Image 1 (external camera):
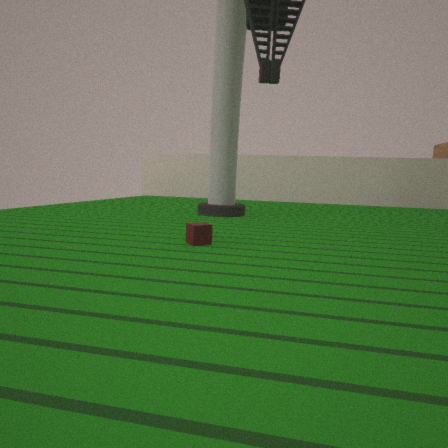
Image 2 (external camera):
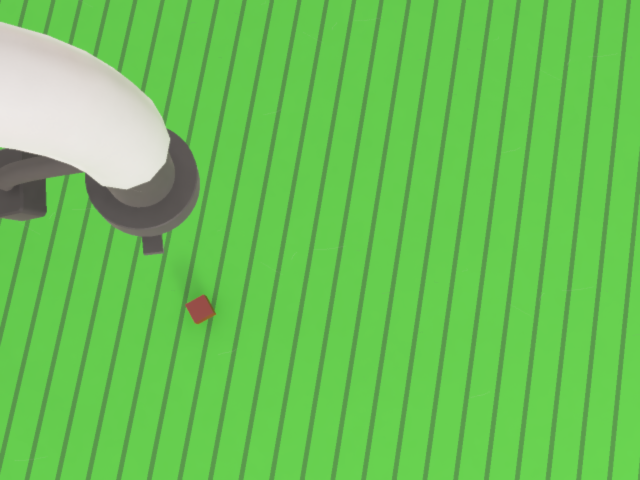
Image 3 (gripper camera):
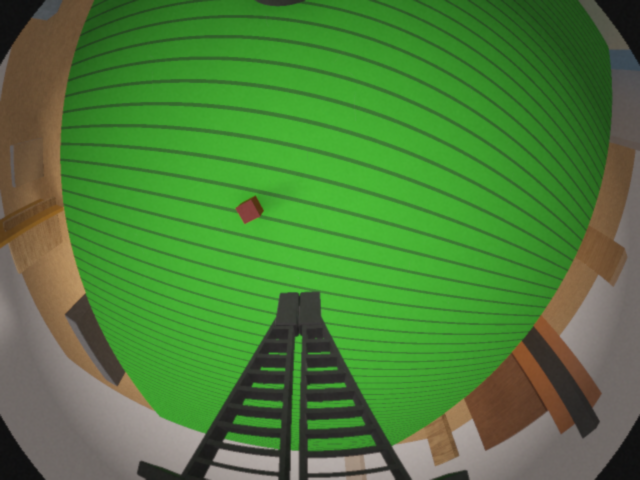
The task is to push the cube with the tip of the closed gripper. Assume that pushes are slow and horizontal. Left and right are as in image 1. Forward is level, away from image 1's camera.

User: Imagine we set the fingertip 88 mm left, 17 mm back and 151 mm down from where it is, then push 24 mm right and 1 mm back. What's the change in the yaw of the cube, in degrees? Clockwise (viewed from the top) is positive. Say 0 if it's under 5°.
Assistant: -47
